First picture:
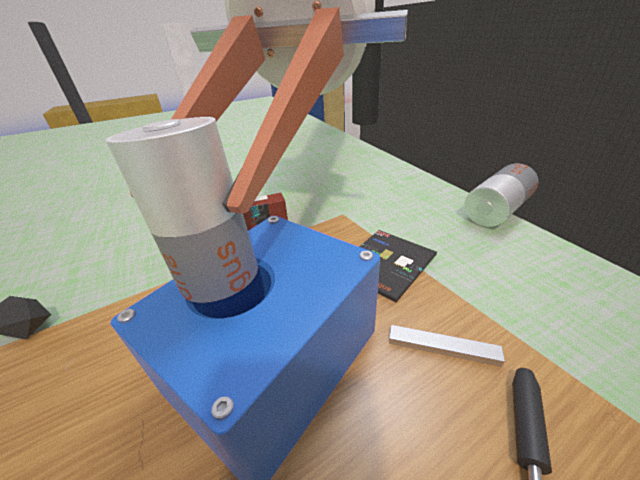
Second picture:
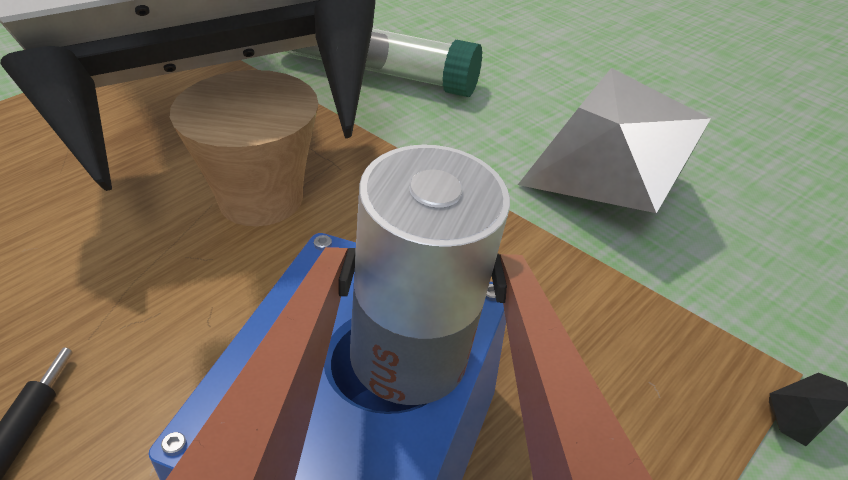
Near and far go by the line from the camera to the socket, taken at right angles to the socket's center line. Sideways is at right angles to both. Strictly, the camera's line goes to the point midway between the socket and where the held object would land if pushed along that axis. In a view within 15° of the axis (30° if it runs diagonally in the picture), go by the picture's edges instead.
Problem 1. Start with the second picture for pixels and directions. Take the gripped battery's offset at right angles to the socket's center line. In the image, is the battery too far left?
No
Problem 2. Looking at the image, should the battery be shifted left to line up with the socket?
Yes
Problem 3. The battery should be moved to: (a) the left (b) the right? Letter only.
a
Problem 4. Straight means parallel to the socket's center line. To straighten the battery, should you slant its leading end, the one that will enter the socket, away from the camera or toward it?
toward
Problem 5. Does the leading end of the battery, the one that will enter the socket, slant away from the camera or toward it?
away
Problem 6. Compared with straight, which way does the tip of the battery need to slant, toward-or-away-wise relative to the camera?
Toward the camera
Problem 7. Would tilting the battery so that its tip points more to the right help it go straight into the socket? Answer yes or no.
yes
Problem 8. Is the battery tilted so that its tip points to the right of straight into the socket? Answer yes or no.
no
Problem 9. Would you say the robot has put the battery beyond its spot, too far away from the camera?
No
